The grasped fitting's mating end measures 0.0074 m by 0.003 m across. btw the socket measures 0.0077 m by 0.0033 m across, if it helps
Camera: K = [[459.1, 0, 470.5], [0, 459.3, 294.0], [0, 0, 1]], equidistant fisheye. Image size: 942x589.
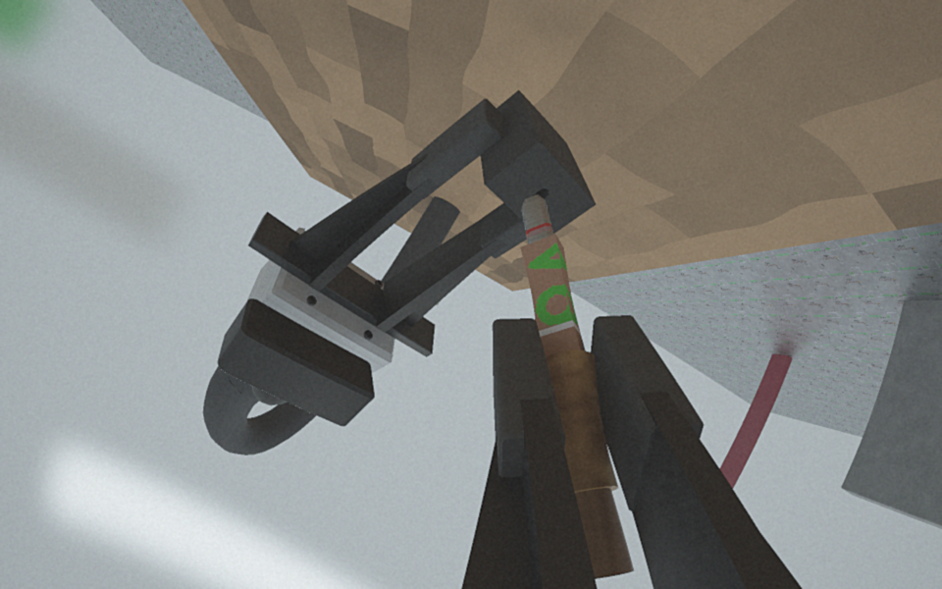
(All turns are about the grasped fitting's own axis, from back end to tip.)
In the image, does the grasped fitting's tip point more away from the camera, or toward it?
away
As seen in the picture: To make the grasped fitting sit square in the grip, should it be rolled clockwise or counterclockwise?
clockwise
